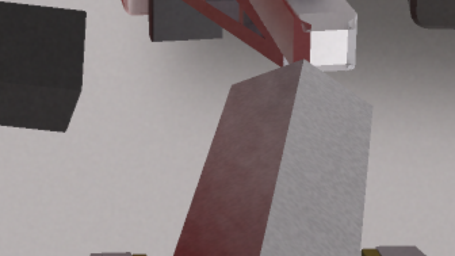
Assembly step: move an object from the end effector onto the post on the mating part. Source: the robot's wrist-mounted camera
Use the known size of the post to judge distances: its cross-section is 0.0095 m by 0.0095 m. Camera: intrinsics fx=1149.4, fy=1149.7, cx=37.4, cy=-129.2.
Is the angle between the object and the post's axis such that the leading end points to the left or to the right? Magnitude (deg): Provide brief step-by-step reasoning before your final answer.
Leading end at (298, 130)
20 mm back along its center line: (282, 208)
If it were straight, that would be at (343, 209)
The difference has a component of 57.9 px to the left
At about 8.07 px/mm, that's 57.9 / 8.07 = 7.2 mm
Its back end leans asin(7.2 / 20) = 21° that way, so its leading end points to the right
Final answer: 21° right
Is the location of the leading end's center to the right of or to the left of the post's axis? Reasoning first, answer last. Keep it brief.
Leading end at (298, 130), post at (328, 47)
Gap along the axis ≈ 12.2 mm
Pushed straight on, it lands at (275, 90)
Its miss has a component of 50.3 px to the left
Scale that way ≈ 6.66 px/mm
Offset = 50.3 / 6.66 = 7.6 mm
Final answer: left
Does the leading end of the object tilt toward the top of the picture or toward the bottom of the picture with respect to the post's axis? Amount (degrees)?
1° up
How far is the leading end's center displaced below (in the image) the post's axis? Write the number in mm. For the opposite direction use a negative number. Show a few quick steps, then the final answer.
Leading end at (298, 130), post at (328, 47)
Gap along the axis ≈ 12.2 mm
Pushed straight on, it lands at (275, 90)
Its miss has a component of 41.6 px toward the bottom of the picture
Scale that way ≈ 6.22 px/mm
Offset = 41.6 / 6.22 = 6.7 mm
Final answer: 6.7
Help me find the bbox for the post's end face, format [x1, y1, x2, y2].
[302, 22, 355, 73]
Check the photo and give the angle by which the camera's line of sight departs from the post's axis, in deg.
29
